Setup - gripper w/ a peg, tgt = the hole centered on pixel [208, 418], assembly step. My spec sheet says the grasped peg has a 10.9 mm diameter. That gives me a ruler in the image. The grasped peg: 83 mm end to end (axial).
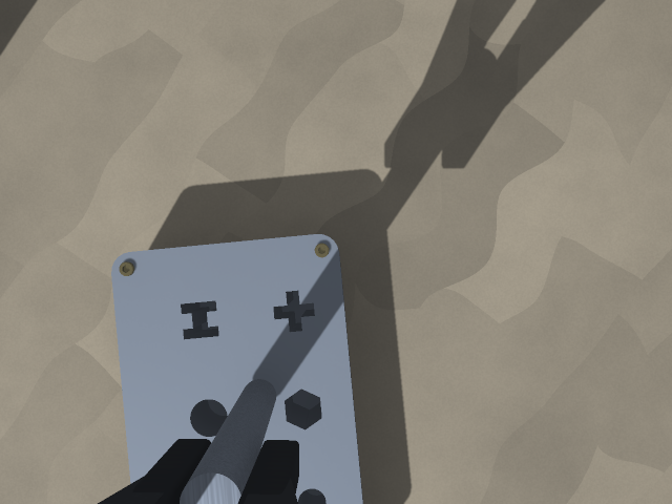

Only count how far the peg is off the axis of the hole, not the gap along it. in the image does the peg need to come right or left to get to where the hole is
left

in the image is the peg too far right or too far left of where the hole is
too far right

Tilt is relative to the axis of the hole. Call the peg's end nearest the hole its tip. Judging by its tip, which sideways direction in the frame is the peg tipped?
Left

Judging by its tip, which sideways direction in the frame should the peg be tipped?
Right

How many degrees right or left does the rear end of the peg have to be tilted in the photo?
3° left.

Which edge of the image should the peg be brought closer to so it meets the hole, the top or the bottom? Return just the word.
bottom

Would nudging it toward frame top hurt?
Yes
